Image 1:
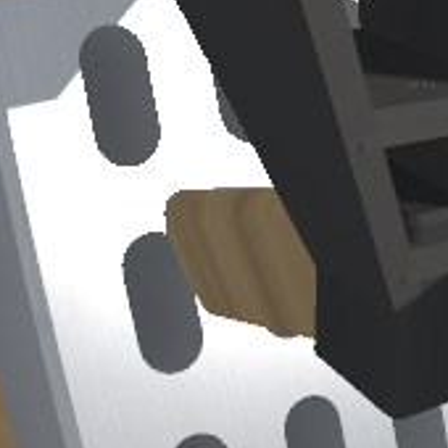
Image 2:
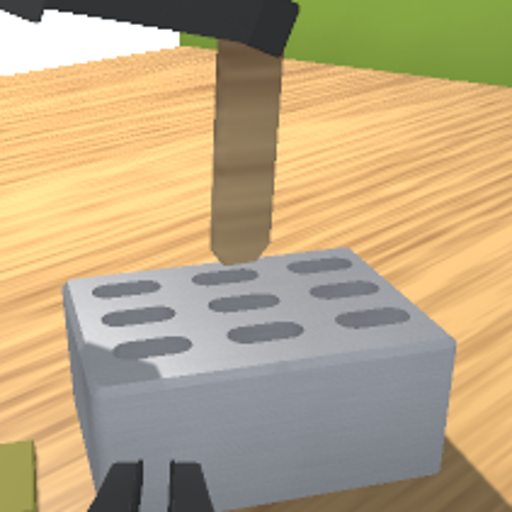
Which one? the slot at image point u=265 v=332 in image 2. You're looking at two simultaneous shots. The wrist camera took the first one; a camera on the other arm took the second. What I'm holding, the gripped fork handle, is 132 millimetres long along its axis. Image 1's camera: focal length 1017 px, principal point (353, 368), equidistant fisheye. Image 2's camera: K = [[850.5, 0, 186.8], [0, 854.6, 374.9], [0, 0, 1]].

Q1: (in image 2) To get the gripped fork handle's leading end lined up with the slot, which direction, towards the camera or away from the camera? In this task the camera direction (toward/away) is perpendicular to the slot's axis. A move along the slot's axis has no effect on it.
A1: Away
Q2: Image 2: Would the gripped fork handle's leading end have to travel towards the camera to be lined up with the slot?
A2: No
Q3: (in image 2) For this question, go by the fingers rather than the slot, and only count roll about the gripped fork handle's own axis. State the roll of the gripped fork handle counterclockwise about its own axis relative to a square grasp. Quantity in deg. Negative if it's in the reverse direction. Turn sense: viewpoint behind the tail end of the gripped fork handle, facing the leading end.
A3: 13
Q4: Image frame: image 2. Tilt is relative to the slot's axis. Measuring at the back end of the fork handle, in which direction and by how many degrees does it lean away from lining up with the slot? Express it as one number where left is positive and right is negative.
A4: -3°
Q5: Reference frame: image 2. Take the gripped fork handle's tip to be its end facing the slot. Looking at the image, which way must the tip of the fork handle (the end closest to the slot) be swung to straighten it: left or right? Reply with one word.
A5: right
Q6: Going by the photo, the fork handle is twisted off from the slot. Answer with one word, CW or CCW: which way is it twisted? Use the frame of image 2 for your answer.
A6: CCW
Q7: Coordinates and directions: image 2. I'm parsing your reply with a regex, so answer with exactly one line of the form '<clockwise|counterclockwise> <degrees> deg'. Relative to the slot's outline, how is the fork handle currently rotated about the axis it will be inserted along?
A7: counterclockwise 13 deg
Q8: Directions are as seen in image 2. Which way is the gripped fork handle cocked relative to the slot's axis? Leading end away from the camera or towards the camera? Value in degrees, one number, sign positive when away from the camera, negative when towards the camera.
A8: -1
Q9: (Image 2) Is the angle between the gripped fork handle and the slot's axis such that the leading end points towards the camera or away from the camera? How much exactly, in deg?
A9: 1 degree towards
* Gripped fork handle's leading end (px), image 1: (188, 251)
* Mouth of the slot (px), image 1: (163, 303)
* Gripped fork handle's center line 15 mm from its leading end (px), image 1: (247, 258)
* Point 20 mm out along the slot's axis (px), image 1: (225, 309)
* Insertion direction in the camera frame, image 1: [-0.53, -0.09, 0.84]
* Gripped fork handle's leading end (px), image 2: (239, 261)
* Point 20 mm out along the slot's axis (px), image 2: (266, 255)
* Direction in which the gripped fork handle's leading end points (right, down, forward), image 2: [-0.02, 0.88, 0.47]
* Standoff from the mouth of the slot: 0.0208 m
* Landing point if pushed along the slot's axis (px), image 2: (239, 342)
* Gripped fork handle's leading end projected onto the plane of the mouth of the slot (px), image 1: (127, 253)
